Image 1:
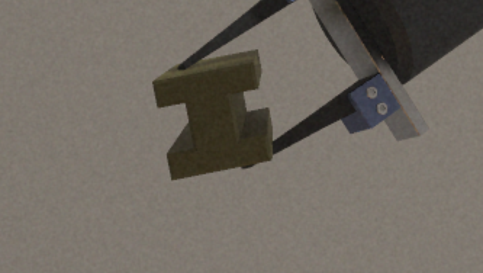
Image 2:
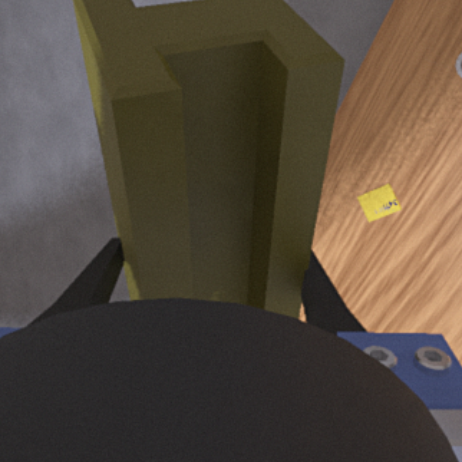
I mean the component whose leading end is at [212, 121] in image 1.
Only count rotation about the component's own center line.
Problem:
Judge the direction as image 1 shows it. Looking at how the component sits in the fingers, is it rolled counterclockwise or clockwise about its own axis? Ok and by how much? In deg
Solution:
clockwise, 21 degrees
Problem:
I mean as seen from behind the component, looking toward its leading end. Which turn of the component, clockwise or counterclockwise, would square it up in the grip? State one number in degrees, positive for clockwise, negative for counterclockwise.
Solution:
21
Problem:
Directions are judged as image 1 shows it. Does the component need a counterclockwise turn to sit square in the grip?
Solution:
yes
